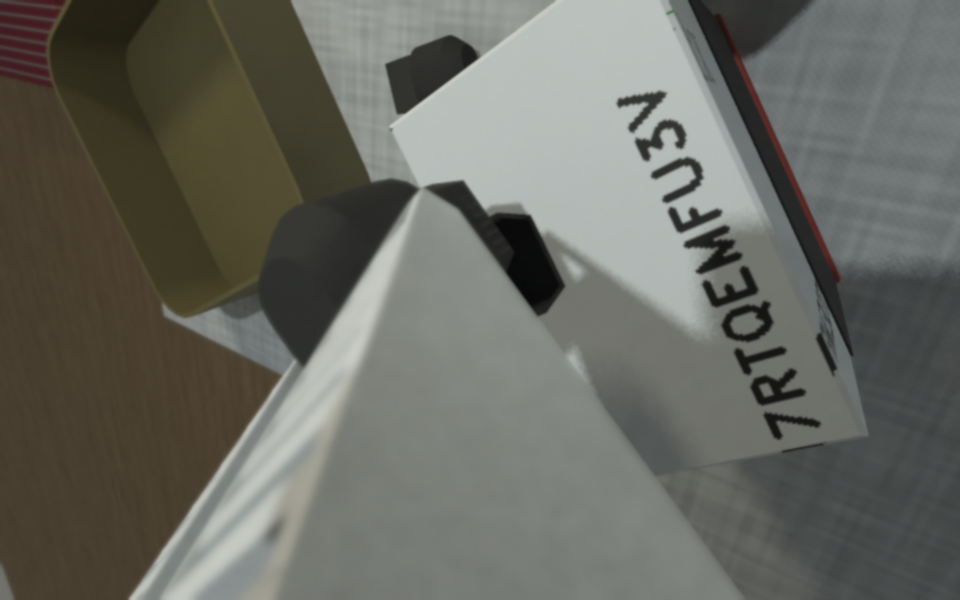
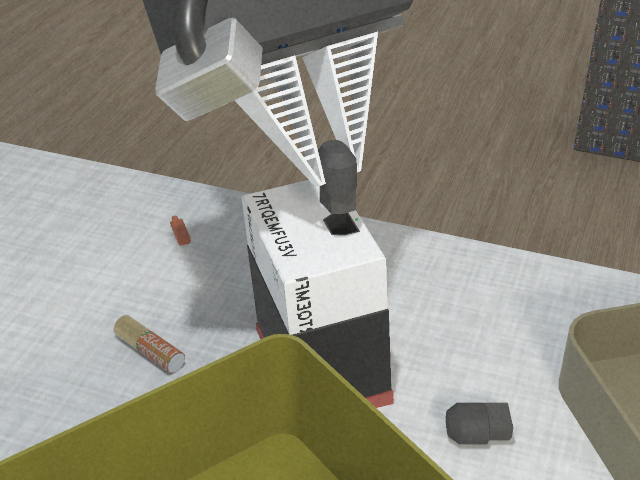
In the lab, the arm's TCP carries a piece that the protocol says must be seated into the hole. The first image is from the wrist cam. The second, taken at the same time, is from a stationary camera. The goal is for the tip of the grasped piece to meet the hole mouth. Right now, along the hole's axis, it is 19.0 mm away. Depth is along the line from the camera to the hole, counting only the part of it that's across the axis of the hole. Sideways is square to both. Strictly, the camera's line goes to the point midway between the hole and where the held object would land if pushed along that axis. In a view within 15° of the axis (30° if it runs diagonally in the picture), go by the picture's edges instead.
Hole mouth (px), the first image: [515, 266]
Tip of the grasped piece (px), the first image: [462, 237]
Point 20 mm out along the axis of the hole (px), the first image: [464, 295]
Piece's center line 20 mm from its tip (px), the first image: [385, 279]
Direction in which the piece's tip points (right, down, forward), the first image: [0.48, -0.36, 0.80]
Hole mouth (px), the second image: [340, 223]
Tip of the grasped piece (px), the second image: [336, 205]
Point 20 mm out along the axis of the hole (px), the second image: [338, 193]
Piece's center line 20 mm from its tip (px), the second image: [335, 171]
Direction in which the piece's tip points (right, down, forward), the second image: [0.02, 0.84, 0.55]
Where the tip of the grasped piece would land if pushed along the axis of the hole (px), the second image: [338, 234]
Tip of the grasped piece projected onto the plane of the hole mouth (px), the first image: [512, 217]
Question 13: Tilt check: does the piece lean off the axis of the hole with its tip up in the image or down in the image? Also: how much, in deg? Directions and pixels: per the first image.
3° up
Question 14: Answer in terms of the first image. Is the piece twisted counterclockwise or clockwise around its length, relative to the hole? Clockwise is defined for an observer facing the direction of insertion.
Counterclockwise
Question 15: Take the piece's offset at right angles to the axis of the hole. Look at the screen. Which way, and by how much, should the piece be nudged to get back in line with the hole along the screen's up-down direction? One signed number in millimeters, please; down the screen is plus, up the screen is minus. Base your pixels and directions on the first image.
+8.5 mm
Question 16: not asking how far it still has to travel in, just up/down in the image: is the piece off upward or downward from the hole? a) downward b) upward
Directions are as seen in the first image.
b
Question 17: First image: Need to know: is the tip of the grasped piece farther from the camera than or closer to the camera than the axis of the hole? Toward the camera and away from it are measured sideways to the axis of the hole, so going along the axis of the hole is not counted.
Closer
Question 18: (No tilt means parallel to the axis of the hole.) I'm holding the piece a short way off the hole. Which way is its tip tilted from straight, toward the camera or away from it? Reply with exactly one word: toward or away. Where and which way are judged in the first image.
toward
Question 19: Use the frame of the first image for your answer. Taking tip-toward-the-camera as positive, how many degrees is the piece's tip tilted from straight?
4 degrees
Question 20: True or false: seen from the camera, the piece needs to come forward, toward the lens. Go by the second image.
False
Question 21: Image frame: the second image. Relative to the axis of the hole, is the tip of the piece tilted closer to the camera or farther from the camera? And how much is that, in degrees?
4° closer
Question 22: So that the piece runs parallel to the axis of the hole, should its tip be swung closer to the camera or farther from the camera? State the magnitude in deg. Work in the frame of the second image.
4° farther
